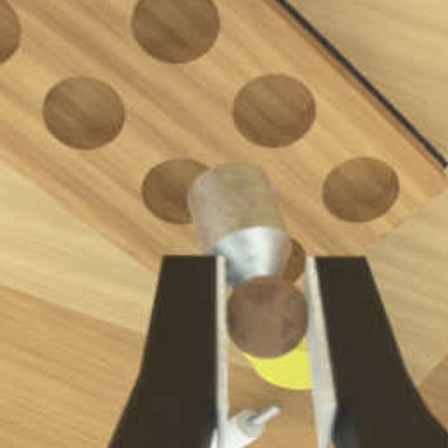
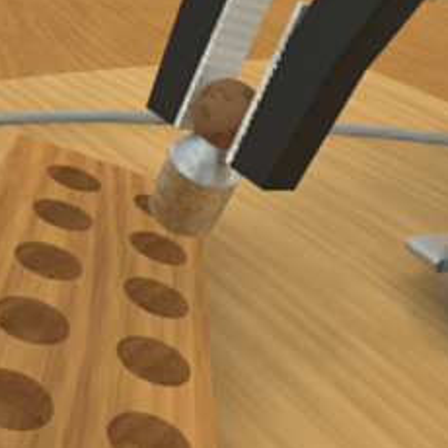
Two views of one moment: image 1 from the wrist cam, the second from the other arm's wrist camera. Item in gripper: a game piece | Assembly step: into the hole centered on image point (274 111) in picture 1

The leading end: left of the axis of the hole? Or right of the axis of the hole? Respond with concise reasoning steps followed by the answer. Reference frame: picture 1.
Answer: Leading end at [227, 189], hole at [274, 111]
Gap along the axis ≈ 29.3 mm
Pushed straight in, it lands at [225, 105]
Its miss has a component of 48.2 px left
Scale that way ≈ 5.19 px/mm
Offset = 48.2 / 5.19 = 9.3 mm
=> left
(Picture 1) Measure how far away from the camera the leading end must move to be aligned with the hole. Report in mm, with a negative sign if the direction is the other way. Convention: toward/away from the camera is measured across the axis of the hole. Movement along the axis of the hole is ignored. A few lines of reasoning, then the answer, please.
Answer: Picture 1: leading end at [227, 189], hole at [274, 111]
Picture 2: leading end at [182, 212], hole at [154, 360]
Let g be the gap along the axis, d the offset away from picture 1's camera, and s the offset to the right in picture 1
s ≈ -9.3 mm
In picture 1 it looks 11.5 mm out along the axis: 0.48 g + 0.88 d + 0.05 s = 11.5
In picture 2 it looks 28.2 mm out along the axis: 0.85 g - 0.47 d - 0.24 s = 28.2
Solving: g = 29.2 mm, d = -2.4 mm
=> 2.4
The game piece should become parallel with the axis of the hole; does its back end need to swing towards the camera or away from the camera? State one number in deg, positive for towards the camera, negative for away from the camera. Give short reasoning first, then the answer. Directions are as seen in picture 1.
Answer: Leading end at [227, 189]
30 mm back along its center line: [275, 344]
If it were straight, that would be at [231, 311]
The difference has a component of 45.6 px away from the camera
At about 5.27 px/mm, that's 45.6 / 5.27 = 8.7 mm
Its back end leans asin(8.7 / 30) = 17° that way, so its leading end points towards the camera
=> 17
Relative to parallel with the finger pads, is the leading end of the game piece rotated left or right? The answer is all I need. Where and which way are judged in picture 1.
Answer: left
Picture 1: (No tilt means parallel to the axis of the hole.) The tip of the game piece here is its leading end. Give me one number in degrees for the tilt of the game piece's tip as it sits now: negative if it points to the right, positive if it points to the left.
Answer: +11°
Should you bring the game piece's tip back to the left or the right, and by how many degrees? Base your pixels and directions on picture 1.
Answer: The right, 11°
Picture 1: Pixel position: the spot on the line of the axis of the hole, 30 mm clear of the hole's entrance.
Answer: [285, 198]
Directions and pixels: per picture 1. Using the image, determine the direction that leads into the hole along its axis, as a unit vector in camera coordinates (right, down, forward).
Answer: [-0.01, -0.57, 0.82]
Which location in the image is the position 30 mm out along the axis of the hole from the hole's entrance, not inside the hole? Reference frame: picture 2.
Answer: [212, 235]
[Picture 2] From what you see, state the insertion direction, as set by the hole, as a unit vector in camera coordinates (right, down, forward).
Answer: [-0.35, 0.75, 0.56]
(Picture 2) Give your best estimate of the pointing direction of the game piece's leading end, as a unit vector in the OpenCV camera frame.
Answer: [-0.28, 0.52, 0.81]
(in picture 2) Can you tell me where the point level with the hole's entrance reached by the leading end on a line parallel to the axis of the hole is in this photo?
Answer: [129, 331]
